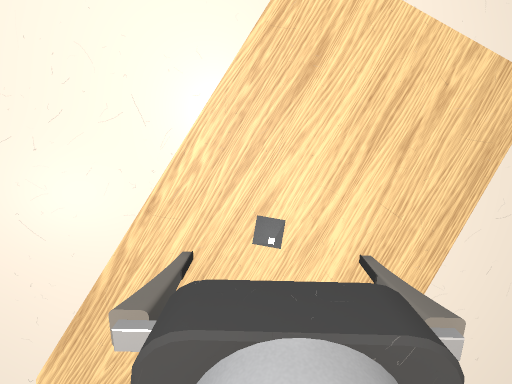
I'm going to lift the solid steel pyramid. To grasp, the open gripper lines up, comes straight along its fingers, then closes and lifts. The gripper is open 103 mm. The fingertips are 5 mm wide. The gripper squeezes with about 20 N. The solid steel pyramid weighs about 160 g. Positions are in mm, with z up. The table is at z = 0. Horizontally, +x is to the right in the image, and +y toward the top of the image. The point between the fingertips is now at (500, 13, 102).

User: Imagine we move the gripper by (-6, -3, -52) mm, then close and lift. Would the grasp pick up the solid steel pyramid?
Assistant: No
